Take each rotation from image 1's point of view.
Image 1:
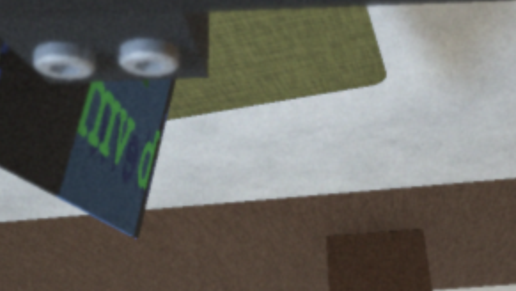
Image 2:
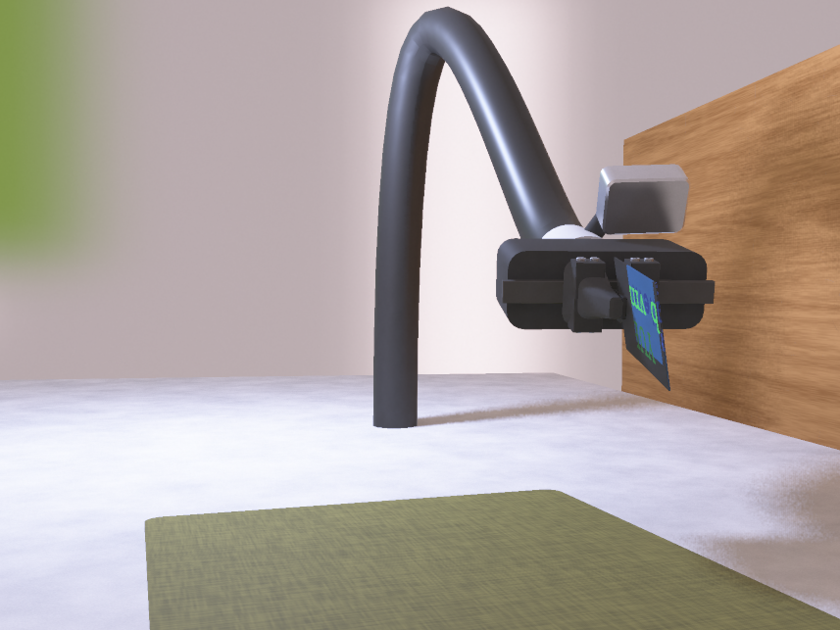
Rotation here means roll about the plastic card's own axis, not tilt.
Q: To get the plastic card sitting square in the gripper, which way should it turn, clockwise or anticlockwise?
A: anticlockwise
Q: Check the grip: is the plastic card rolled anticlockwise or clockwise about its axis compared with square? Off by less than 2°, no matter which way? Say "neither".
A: clockwise
